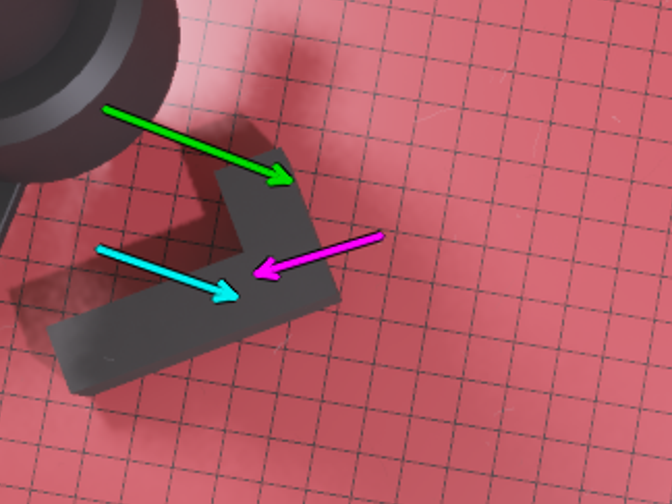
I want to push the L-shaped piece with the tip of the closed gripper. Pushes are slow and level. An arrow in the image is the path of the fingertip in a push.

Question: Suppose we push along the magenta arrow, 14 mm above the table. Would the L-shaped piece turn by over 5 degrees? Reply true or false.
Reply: false
